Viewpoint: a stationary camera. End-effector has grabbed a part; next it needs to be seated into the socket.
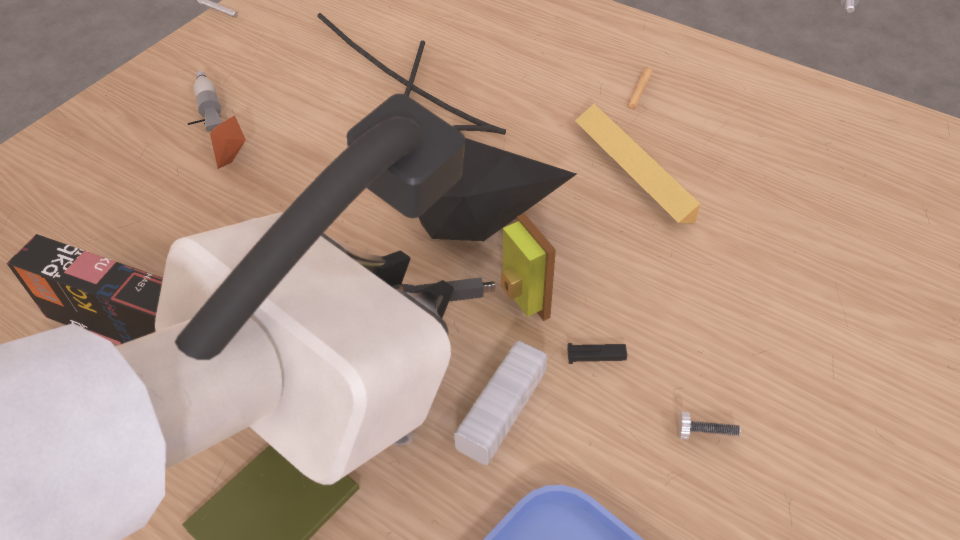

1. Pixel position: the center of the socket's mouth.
(506, 285)

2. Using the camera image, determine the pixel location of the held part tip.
(494, 285)

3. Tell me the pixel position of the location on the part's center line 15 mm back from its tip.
(462, 289)

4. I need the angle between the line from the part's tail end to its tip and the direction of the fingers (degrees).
51°

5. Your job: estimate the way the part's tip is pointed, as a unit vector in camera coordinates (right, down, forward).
[0.99, -0.12, 0.09]

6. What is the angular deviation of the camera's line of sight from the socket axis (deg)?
71°

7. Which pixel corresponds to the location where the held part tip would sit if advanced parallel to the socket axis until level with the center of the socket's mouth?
(506, 280)

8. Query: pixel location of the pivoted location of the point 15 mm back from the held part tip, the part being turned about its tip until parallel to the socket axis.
(466, 299)

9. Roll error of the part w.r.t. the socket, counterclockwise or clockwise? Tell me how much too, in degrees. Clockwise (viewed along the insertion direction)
Unclear from this view: probably between 15° clockwise and 22° counterclockwise. A closer look or another angle would help.

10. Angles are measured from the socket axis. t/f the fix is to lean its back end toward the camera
true

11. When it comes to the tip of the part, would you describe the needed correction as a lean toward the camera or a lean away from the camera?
Away

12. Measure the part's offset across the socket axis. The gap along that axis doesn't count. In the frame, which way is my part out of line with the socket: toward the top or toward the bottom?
top

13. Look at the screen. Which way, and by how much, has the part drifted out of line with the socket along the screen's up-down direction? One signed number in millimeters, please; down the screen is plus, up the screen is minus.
-2 mm

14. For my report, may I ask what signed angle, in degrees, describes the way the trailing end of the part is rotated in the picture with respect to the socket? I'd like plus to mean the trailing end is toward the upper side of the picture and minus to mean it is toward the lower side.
+18°

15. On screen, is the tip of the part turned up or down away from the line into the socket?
down

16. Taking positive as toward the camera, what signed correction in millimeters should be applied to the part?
-4 mm
